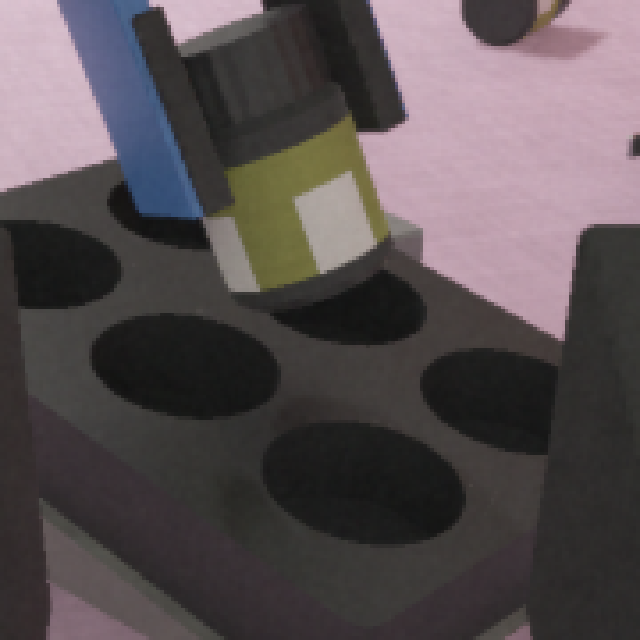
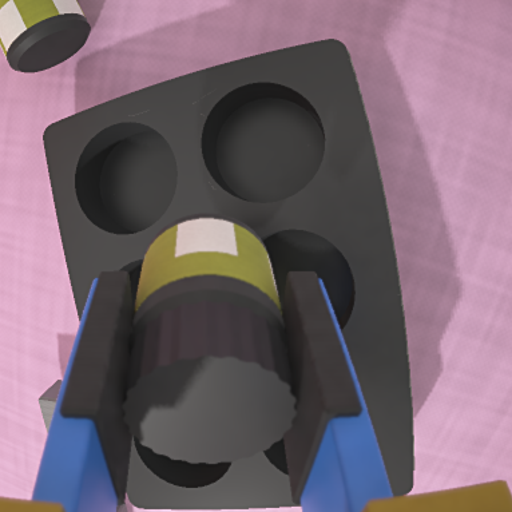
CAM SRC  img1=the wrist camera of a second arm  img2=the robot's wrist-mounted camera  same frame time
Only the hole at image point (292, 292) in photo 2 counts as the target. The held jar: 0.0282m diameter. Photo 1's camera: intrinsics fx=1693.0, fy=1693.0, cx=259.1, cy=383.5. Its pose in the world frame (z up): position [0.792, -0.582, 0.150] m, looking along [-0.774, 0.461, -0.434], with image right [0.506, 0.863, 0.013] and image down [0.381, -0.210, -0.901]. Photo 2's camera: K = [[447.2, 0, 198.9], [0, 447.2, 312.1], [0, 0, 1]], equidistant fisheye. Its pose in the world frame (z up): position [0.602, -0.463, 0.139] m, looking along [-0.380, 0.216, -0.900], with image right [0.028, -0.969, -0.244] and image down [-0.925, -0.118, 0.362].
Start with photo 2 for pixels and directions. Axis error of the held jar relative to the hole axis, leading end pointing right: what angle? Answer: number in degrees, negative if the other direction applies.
-15
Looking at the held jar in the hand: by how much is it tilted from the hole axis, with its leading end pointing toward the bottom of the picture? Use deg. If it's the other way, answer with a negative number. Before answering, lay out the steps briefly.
Leading end at (206, 265)
30 mm back along its center line: (208, 358)
If it were straight, that would be at (156, 281)
The difference has a component of 79.5 px toward the bottom of the picture
At about 5.81 px/mm, that's 79.5 / 5.81 = 13.7 mm
Its rear end leans asin(13.7 / 30) = 27° that way, so its leading end points toward the top of the picture
Answer: -27
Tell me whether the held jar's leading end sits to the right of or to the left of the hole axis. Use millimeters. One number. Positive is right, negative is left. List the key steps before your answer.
Leading end at (206, 265), hole at (292, 292)
Gap along the axis ≈ 16.7 mm
Pushed straight in, it lands at (223, 259)
Its miss has a component of 70.0 px left
Scale that way ≈ 3.81 px/mm
Offset = 70.0 / 3.81 = 18.4 mm
Answer: -18.4
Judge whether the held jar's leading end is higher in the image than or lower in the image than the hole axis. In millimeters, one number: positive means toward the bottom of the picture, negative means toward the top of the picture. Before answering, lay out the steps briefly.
Leading end at (206, 265), hole at (292, 292)
Gap along the axis ≈ 16.7 mm
Pushed straight in, it lands at (223, 259)
Its miss has a component of 30.1 px toward the top of the picture
Scale that way ≈ 3.83 px/mm
Offset = 30.1 / 3.83 = 7.9 mm
Answer: -7.9
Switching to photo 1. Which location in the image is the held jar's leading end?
(316, 281)
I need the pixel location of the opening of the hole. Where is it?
(186, 363)
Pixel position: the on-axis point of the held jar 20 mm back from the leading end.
(276, 168)
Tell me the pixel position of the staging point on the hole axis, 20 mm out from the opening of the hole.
(201, 260)
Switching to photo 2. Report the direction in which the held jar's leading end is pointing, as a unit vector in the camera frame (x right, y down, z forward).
[0.00, -0.62, 0.78]
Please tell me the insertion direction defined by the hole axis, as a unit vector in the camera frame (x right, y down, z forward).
[0.29, -0.19, 0.94]
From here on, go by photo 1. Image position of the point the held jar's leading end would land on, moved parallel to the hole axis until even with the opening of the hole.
(301, 365)
